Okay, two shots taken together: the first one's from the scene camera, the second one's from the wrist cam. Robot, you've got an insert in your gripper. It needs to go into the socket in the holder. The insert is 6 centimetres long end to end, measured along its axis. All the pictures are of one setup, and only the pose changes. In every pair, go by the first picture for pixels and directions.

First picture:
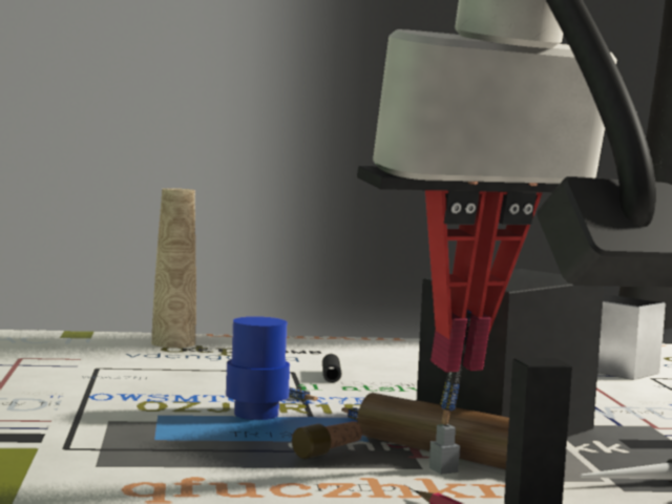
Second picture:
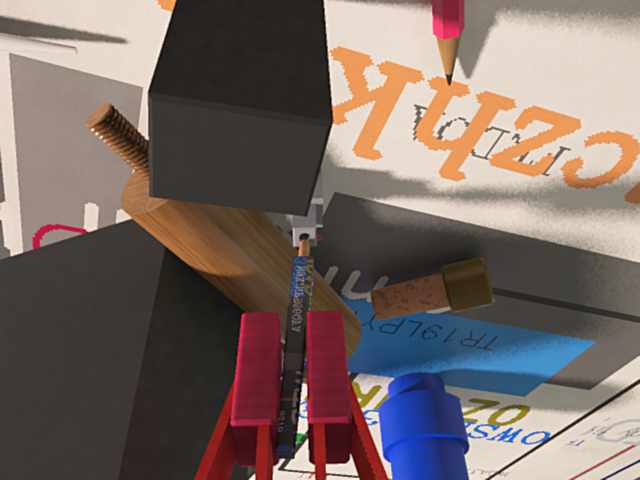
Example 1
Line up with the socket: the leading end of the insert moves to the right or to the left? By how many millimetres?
right, 1.0 mm
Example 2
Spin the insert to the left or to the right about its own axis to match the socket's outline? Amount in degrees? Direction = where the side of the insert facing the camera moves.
0°
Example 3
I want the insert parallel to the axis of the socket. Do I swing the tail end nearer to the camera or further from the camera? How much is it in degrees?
further, 5°
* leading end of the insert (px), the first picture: (444, 423)

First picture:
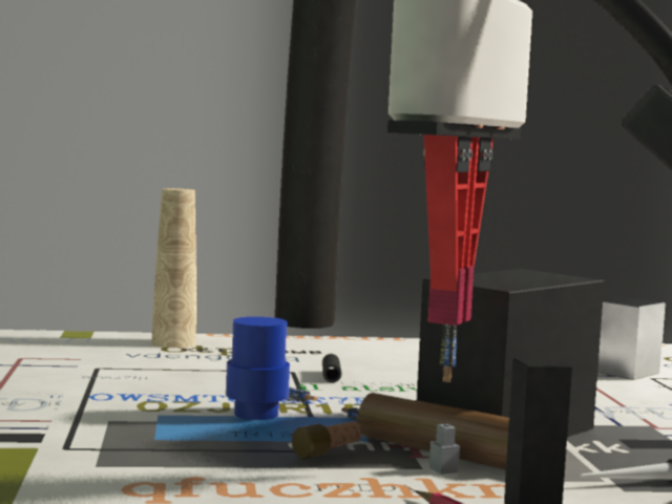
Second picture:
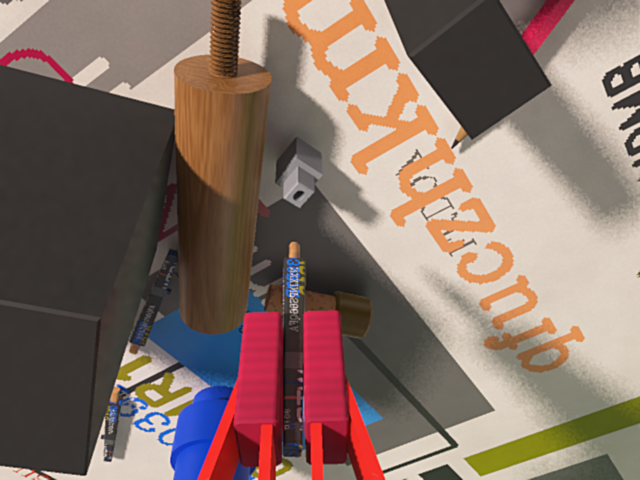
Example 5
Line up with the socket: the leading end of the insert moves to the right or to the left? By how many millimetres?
right, 1.0 mm
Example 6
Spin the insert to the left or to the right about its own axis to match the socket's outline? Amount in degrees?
left, 33°
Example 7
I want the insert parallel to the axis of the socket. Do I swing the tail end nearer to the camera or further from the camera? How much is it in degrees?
0°
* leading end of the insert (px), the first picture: (446, 381)

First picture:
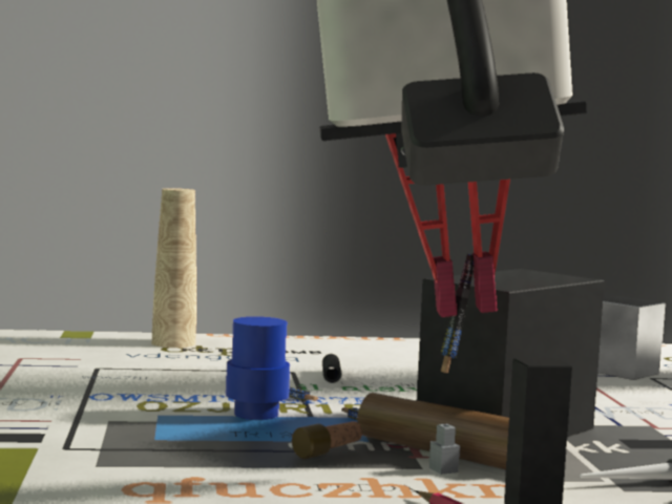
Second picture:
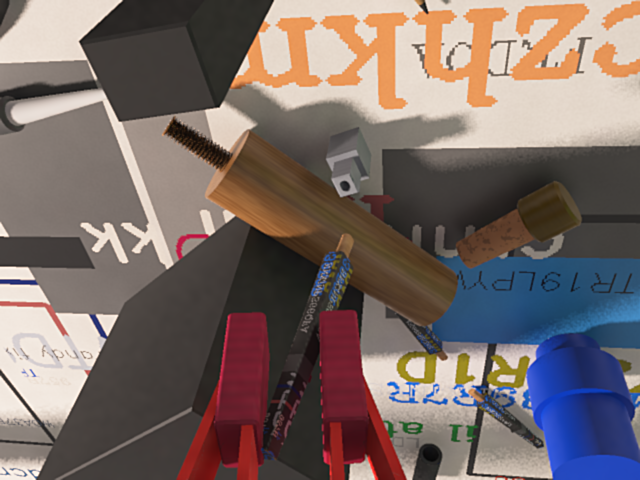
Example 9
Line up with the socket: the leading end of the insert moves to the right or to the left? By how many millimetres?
right, 2.4 mm
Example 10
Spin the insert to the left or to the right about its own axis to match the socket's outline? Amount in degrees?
left, 4°
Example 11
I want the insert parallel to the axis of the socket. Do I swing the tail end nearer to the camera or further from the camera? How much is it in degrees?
nearer, 6°
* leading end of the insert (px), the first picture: (444, 372)

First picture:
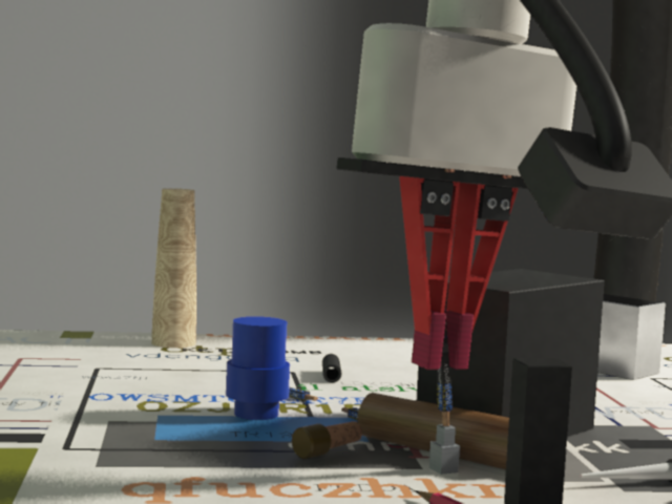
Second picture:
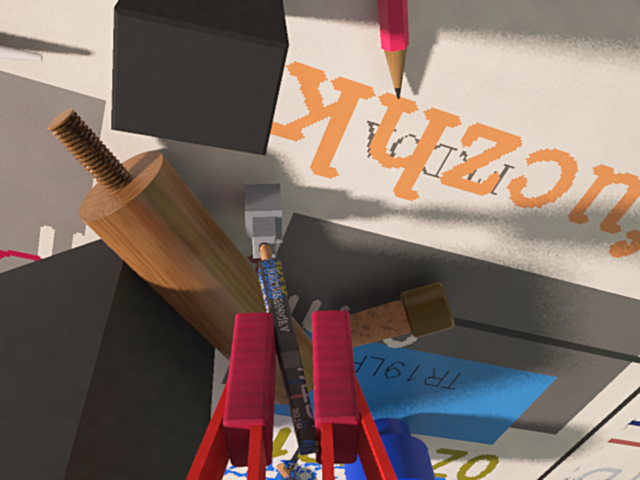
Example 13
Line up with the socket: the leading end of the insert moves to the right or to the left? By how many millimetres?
right, 0.1 mm
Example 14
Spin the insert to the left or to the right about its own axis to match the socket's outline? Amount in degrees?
right, 1°
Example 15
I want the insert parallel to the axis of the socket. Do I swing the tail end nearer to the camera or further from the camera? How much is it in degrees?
further, 4°
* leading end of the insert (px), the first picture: (445, 425)

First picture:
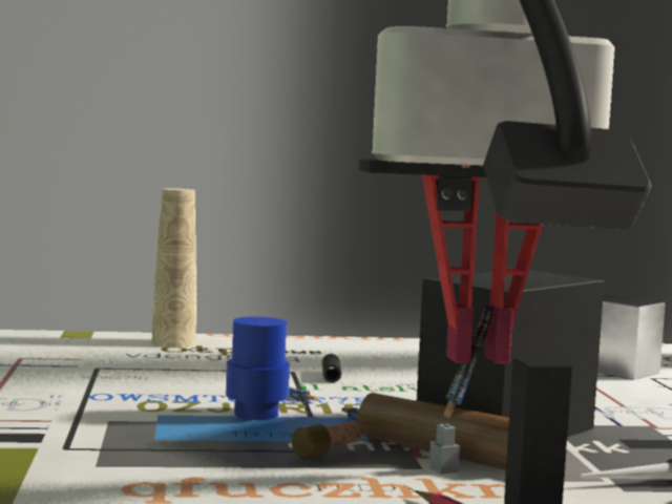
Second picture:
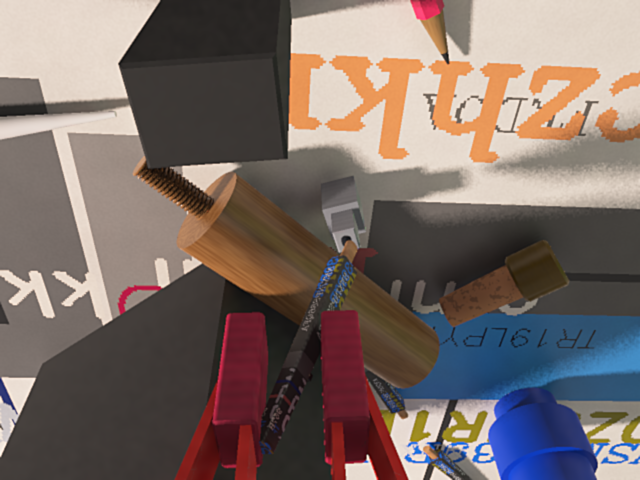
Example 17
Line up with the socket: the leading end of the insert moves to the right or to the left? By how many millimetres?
right, 0.1 mm
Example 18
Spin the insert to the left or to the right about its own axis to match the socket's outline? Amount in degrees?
left, 17°
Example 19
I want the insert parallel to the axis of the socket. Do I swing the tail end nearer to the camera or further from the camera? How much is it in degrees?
nearer, 10°
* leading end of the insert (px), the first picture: (446, 416)

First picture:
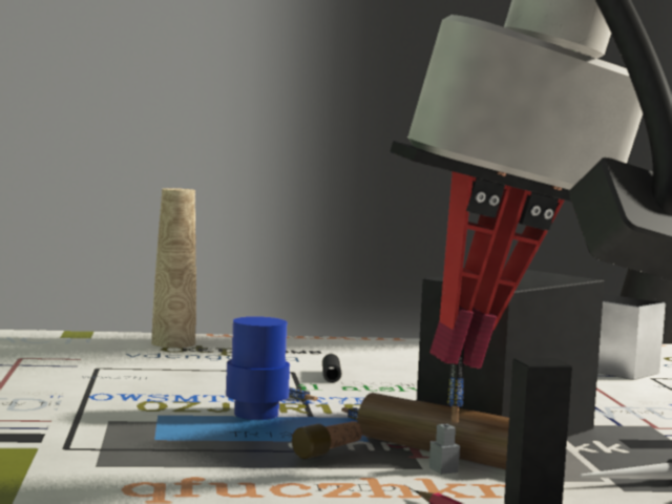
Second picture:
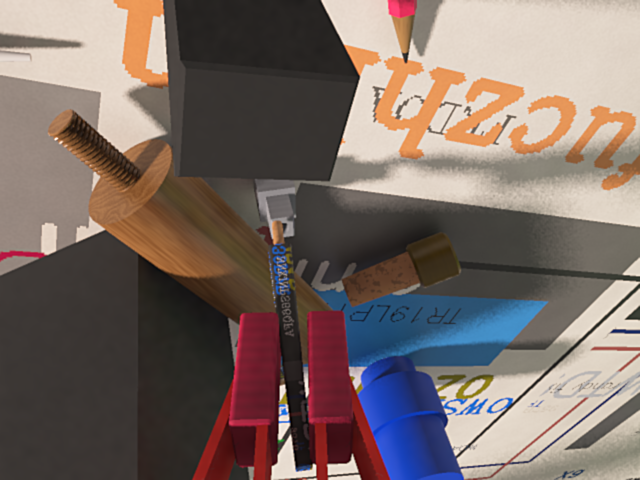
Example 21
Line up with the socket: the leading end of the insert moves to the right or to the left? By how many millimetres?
left, 4.2 mm
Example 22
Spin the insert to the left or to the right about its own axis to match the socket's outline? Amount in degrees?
0°
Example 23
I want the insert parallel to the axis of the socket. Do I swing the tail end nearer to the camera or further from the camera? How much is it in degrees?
nearer, 10°
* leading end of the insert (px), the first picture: (454, 422)
